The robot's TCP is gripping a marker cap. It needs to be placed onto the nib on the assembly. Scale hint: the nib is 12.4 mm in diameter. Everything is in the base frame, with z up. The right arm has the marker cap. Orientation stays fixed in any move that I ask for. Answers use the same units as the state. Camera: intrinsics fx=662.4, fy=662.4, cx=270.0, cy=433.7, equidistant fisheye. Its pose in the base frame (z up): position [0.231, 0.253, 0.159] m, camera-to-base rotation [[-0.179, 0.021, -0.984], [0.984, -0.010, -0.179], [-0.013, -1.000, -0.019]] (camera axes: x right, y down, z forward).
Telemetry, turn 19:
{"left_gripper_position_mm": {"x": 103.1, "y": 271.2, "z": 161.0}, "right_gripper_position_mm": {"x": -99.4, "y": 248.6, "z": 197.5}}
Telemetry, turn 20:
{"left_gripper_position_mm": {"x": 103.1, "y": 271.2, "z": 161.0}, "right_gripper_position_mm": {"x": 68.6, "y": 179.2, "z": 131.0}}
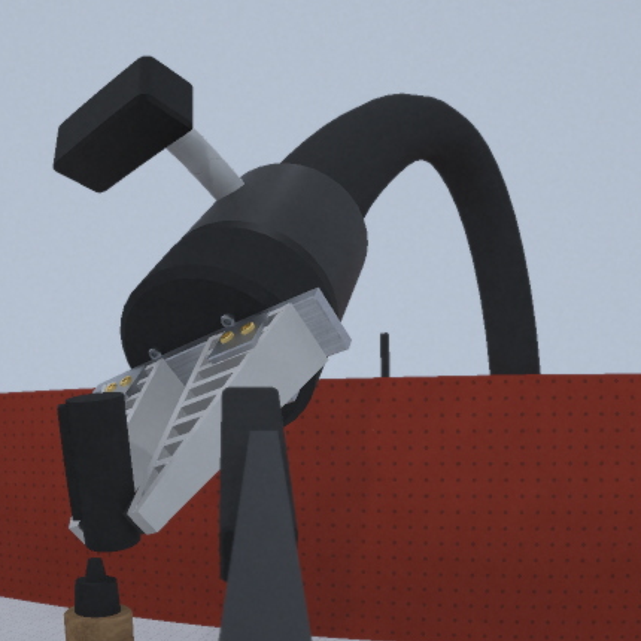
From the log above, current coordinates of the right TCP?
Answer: {"x": 68.6, "y": 179.2, "z": 131.0}
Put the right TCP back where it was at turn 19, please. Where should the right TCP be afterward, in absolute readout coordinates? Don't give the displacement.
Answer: {"x": -99.4, "y": 248.6, "z": 197.5}
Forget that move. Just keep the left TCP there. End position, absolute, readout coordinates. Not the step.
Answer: {"x": 103.1, "y": 271.2, "z": 161.0}
